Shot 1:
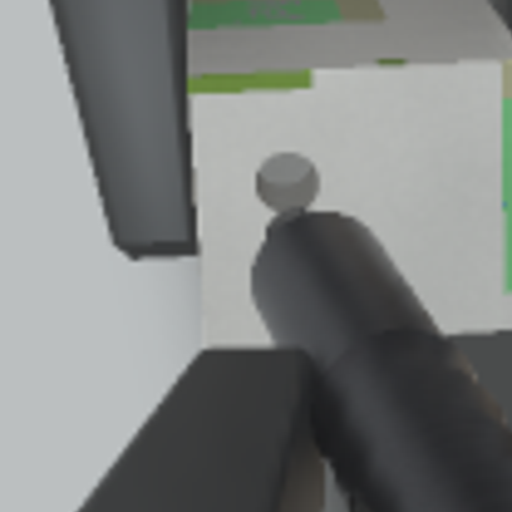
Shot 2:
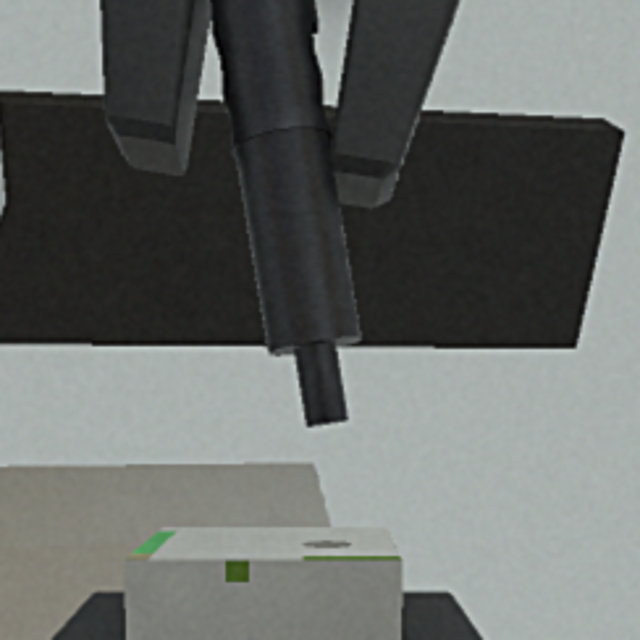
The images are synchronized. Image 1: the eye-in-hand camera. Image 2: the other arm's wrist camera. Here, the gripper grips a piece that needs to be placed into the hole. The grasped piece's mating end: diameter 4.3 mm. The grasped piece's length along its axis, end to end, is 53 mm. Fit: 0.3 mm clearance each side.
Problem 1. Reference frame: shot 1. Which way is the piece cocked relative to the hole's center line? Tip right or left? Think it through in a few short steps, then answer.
Tip at [294, 234]
30 mm back along its center line: [408, 430]
If it were straight, that would be at [320, 404]
The difference has a component of 84.2 px right
At about 18.23 px/mm, that's 84.2 / 18.23 = 4.6 mm
Its tail end leans asin(4.6 / 30) = 9° that way, so its tip points left
=> Left
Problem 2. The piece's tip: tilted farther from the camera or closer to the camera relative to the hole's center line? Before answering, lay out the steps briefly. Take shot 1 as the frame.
Tip at [294, 234]
30 mm back along its center line: [408, 430]
If it were straight, that would be at [320, 404]
The difference has a component of 44.1 px farther from the camera
At about 16.64 px/mm, that's 44.1 / 16.64 = 2.7 mm
Its tail end leans asin(2.7 / 30) = 5° that way, so its tip points closer to the camera
=> Closer
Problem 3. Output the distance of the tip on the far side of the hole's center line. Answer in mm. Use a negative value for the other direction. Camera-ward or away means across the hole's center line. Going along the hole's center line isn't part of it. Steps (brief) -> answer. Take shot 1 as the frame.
Shot 1: tip at [294, 234], hole at [287, 183]
Shot 2: tip at [327, 423], hole at [327, 544]
Let g be the gap along the axis, d the offset away from shot 1's camera, and s the offset to the right in shot 1
s ≈ -0.1 mm
In shot 1 it looks 3.6 mm out along the axis: 0.29 g + 0.96 d = 3.6
In shot 2 it looks 11.8 mm out along the axis: 0.99 g + 0.15 d - 0.01 s = 11.8
Solving: g = 11.9 mm, d = 0.2 mm
=> 0.2
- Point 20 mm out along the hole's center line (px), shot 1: [300, 270]
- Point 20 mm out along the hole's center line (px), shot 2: [327, 340]
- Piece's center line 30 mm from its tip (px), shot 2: [277, 115]
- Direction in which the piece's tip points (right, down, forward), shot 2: [0.16, 0.98, 0.06]
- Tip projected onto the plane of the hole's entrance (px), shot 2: [327, 544]
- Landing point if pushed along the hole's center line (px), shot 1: [287, 185]
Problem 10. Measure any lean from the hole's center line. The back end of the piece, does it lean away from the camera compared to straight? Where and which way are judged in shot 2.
Yes
